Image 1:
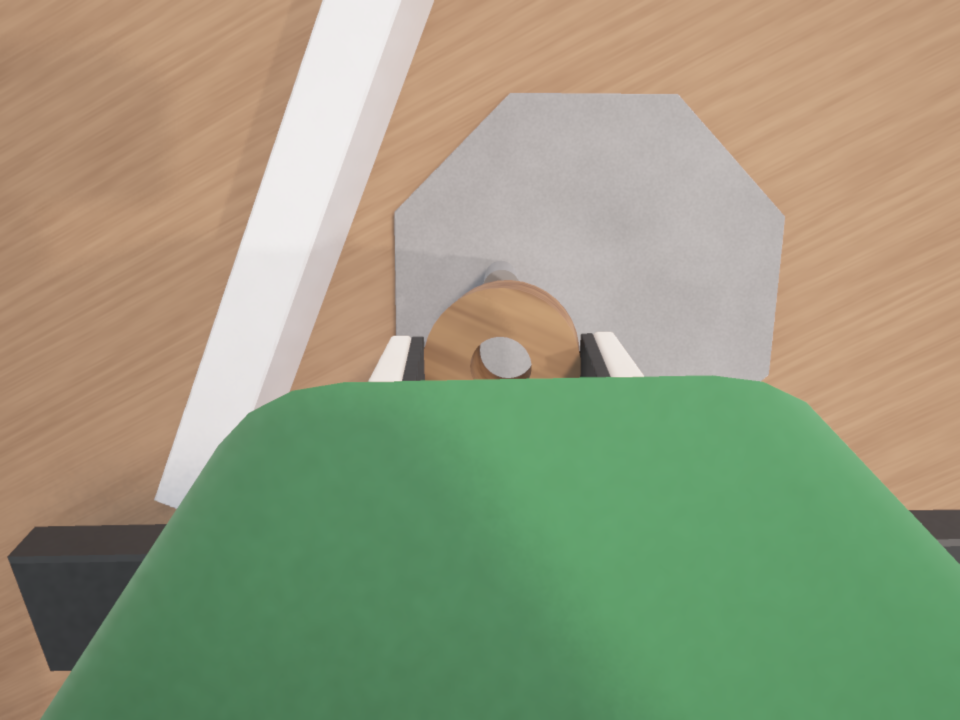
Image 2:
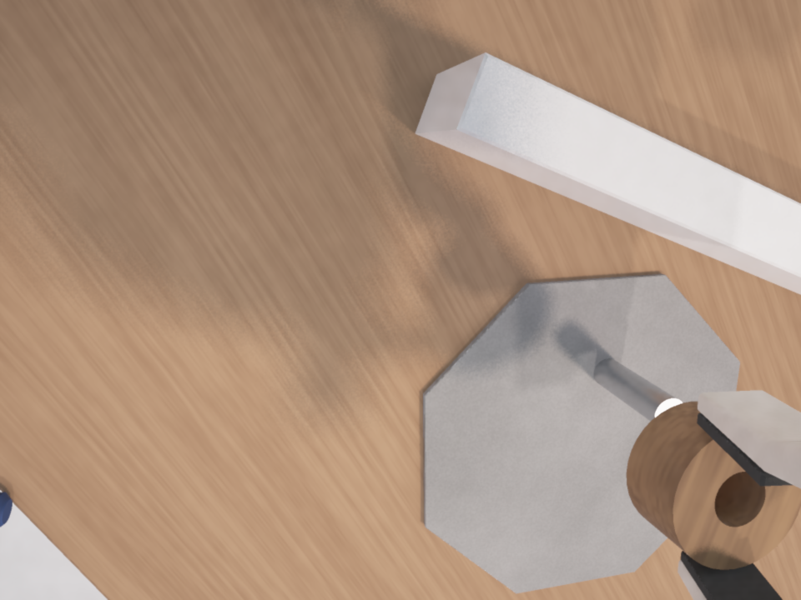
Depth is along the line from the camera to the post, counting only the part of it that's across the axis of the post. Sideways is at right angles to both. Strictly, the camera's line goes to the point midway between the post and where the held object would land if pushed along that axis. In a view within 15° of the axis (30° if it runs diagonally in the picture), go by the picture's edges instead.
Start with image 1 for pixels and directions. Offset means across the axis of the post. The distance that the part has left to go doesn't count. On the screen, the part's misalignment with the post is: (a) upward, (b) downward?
(b) downward
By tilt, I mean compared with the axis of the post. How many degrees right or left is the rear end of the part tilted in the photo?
6° left.
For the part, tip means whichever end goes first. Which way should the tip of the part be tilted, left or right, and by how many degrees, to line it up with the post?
Left, 6 degrees
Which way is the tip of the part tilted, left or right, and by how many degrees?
Right, 6 degrees
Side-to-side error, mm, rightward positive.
1.2 mm
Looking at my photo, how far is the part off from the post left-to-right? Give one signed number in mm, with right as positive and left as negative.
+1.2 mm
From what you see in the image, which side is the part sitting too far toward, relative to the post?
The right
